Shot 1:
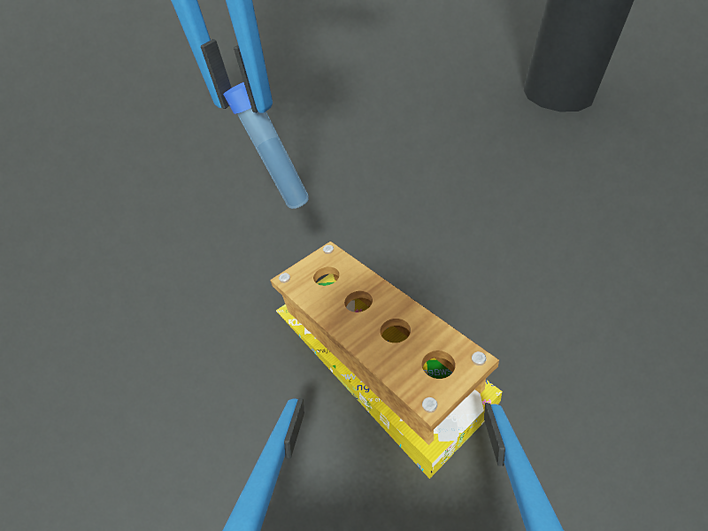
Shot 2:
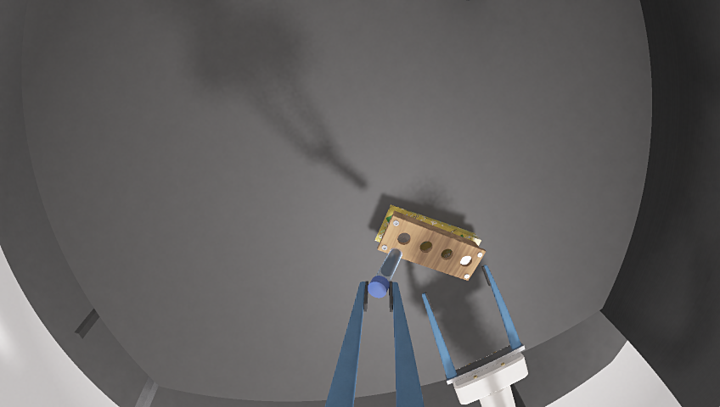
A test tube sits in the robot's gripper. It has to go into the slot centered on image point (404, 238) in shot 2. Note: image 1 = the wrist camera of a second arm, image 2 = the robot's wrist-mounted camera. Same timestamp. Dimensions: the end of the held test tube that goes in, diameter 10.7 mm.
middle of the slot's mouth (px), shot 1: (326, 276)
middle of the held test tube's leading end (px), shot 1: (298, 202)
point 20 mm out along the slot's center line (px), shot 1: (318, 245)
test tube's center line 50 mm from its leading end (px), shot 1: (243, 97)
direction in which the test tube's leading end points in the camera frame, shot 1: [0.37, 0.76, 0.53]
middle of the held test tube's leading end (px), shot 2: (396, 252)
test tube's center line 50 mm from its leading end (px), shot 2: (378, 286)
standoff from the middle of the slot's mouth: 38 mm
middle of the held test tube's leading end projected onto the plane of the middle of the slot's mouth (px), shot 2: (394, 233)
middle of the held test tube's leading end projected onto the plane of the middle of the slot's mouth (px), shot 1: (315, 263)
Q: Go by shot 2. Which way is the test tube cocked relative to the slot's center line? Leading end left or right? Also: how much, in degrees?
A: right, 15.9 degrees
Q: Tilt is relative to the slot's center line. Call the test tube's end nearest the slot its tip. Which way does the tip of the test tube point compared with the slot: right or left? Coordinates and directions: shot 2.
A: Right
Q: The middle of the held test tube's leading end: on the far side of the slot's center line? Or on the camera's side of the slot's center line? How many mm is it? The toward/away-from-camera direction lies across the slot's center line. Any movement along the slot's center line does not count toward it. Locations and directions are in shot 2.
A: camera's side, 7 mm
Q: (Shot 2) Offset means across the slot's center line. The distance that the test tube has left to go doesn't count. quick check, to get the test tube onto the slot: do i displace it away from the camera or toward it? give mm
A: away from the camera, 7 mm
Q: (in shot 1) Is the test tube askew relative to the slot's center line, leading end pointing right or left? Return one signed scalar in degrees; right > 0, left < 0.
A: 12.0
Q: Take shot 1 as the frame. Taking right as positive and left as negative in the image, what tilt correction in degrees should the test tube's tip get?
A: -12.0°
